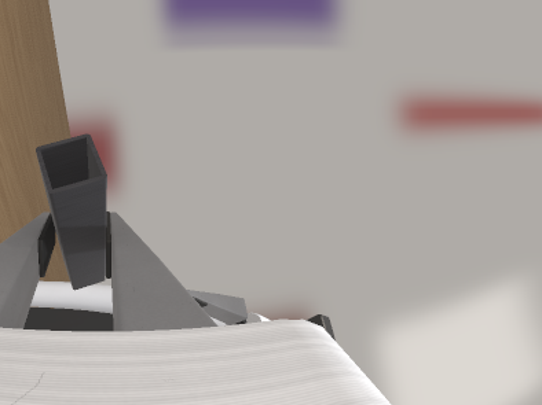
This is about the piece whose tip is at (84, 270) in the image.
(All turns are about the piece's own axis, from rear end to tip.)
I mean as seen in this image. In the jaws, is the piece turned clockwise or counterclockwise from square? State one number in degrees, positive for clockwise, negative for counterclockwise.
-19
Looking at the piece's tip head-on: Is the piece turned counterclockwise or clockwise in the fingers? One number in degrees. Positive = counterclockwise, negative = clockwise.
-19
